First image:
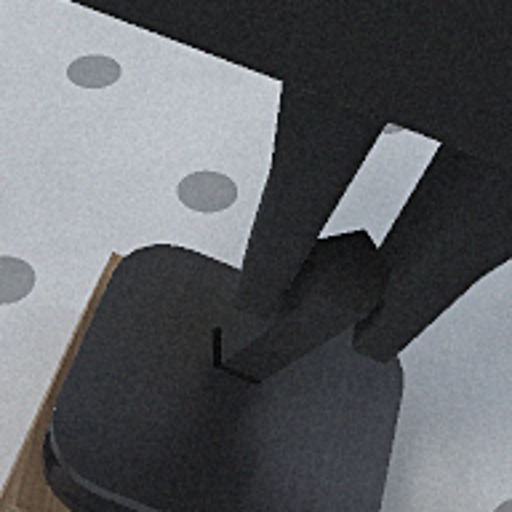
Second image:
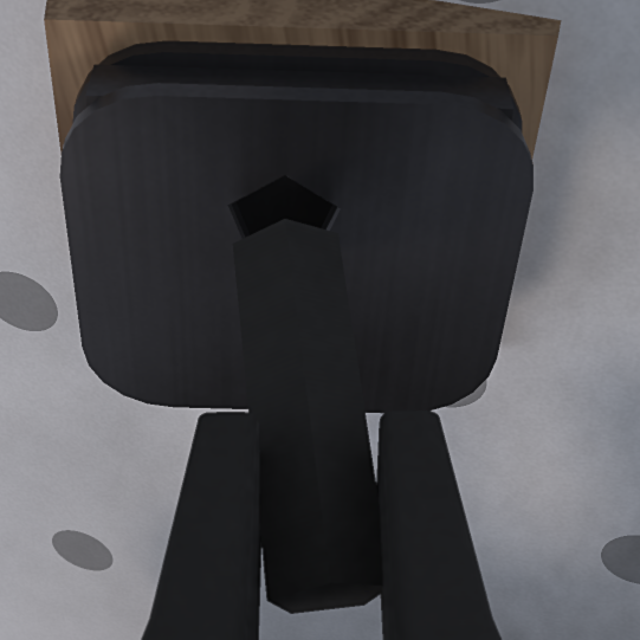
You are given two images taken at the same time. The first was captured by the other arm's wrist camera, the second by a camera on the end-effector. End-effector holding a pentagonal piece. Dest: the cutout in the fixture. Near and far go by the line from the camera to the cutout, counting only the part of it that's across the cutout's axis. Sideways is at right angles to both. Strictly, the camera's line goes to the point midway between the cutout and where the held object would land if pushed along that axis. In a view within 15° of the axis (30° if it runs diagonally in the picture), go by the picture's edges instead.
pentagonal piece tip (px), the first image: [251, 344]
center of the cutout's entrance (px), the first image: [244, 351]
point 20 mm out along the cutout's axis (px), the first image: [282, 281]
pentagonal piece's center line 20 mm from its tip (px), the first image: [295, 312]
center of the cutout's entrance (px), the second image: [283, 220]
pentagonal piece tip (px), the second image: [285, 246]
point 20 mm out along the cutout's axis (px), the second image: [280, 342]
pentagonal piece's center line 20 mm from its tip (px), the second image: [305, 405]
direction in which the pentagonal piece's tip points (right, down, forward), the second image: [-0.11, -0.85, 0.51]
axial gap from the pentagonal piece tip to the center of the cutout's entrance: 0.0037 m
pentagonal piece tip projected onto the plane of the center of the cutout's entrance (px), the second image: [286, 226]
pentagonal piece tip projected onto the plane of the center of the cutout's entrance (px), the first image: [244, 356]
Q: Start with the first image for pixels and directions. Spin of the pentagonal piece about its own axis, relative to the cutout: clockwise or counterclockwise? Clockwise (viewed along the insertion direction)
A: counterclockwise
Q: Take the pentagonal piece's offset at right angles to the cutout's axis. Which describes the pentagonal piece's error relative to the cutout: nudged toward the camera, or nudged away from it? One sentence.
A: It's nudged toward the camera.
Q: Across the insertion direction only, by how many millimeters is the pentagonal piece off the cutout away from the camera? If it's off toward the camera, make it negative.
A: -0.9 mm
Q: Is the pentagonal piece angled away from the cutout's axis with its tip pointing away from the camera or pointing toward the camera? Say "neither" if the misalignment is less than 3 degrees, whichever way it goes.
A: away
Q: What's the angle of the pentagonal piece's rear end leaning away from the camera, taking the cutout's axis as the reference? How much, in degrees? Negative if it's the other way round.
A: -17
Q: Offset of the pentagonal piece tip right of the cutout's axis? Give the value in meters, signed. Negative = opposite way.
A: 0.0004
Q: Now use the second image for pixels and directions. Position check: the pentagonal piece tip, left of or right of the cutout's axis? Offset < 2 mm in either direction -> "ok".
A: ok
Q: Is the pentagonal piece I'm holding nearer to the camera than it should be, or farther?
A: It's farther than it should be.
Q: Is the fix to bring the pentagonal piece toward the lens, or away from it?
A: Toward the lens, 0.9 mm.
